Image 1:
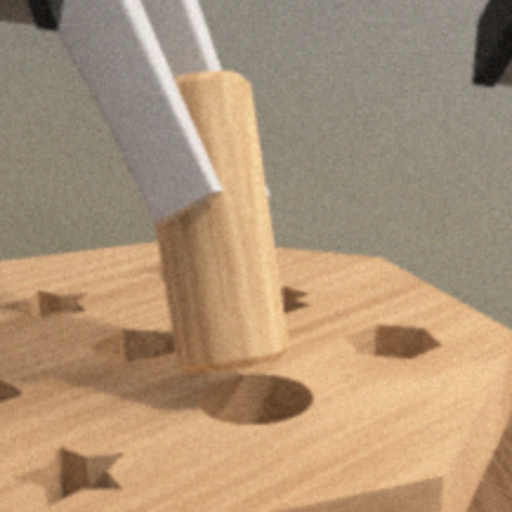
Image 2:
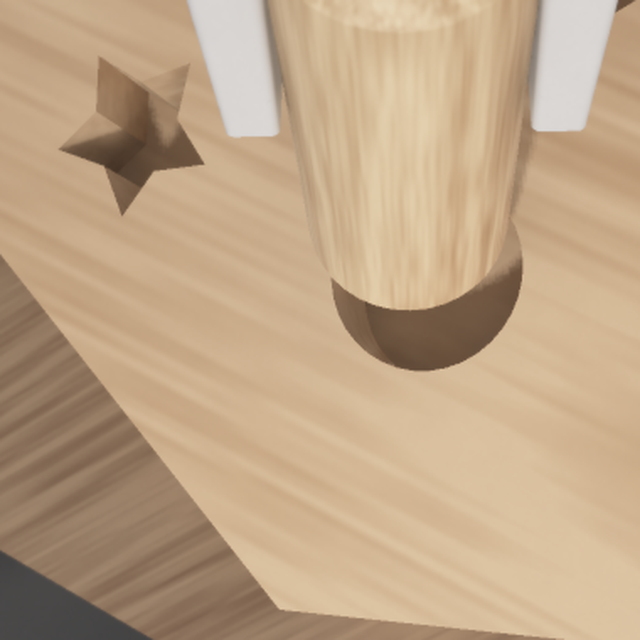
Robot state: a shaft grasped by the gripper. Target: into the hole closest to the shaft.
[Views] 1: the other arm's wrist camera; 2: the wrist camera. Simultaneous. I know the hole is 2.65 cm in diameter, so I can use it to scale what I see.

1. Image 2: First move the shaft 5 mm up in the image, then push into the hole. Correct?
No. That move goes the wrong way. Tilt the shaft's tail end 14.0 degrees left and 12.8 degrees down in the image, pivoting on its tip. Shift the shaft 5 mm down in the image. Then slide it straight in.
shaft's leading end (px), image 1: [234, 364]
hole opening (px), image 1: [254, 398]
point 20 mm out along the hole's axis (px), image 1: [252, 315]
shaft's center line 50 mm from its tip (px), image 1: [199, 139]
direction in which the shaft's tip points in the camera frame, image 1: [0.15, 0.98, 0.12]
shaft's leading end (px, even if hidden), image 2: [408, 223]
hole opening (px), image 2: [425, 271]
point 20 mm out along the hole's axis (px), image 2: [383, 237]
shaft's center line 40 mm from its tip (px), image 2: [404, 35]
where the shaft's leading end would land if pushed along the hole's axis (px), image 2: [423, 237]
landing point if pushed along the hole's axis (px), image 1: [235, 396]
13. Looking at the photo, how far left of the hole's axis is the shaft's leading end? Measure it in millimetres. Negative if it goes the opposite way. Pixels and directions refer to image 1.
4
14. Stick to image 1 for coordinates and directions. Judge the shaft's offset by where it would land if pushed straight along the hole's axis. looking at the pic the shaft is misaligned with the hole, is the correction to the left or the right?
to the right
